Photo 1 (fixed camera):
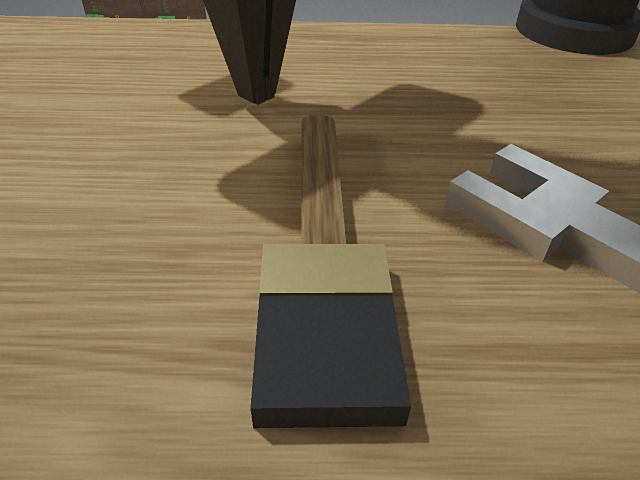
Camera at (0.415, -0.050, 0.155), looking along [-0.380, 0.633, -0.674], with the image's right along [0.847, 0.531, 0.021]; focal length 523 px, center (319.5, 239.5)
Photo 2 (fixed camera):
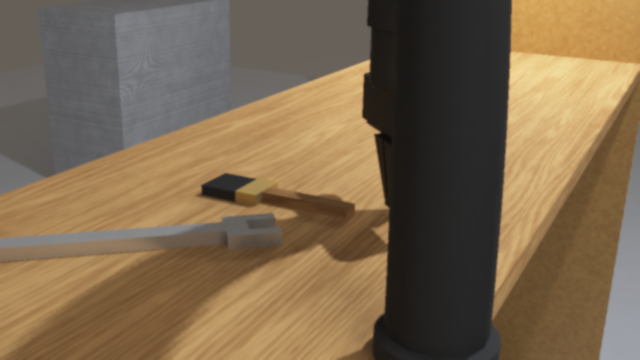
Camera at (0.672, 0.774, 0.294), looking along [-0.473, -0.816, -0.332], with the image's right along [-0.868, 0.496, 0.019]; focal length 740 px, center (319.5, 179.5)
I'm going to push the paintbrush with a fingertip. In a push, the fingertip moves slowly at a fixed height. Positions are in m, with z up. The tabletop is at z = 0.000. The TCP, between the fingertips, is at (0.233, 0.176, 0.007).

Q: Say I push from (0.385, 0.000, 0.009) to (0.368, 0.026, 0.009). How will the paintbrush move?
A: It slides along with almost no turn.
